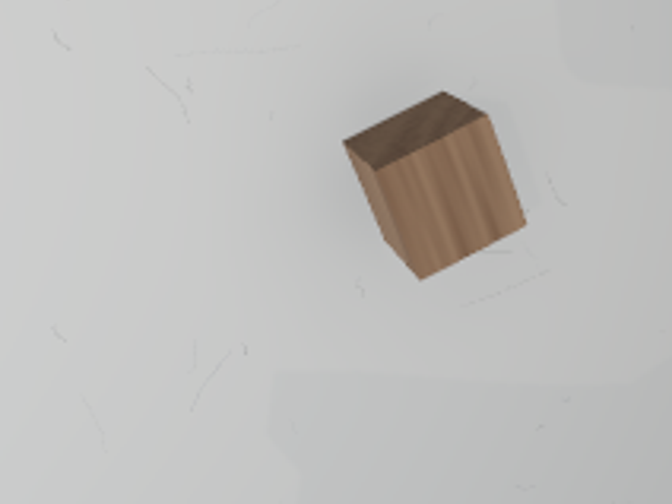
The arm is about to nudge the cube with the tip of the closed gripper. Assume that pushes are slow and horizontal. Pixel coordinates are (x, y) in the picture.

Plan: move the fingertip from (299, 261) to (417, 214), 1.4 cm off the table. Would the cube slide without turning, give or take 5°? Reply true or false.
false
